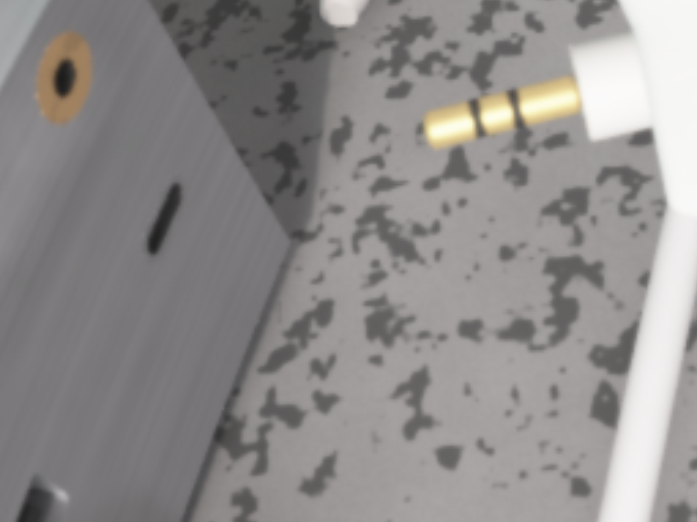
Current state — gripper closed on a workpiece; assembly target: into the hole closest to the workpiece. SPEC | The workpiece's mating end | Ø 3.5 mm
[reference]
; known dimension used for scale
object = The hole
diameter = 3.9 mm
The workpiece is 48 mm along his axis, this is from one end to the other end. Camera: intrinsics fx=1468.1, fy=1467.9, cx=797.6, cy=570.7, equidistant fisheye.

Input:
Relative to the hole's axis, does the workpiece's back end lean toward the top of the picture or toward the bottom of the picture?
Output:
Up
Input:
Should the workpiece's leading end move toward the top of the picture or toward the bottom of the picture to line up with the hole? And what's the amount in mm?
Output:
0.4 mm up
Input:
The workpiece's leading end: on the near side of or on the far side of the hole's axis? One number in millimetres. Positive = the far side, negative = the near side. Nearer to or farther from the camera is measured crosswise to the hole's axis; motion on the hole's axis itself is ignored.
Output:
0.8
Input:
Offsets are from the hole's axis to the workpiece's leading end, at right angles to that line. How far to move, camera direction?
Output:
0.8 mm toward the camera.
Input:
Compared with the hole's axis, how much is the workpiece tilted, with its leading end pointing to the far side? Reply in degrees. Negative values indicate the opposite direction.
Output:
-17
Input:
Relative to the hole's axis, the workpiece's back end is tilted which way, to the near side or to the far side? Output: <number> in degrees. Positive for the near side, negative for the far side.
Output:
-17
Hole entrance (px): [64, 78]
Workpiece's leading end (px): [426, 131]
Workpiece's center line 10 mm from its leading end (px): [535, 103]
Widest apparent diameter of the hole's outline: 40 px
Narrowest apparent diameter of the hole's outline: 22 px
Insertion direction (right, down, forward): [-0.97, -0.23, 0.07]
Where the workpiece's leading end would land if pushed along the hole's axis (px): [68, 82]
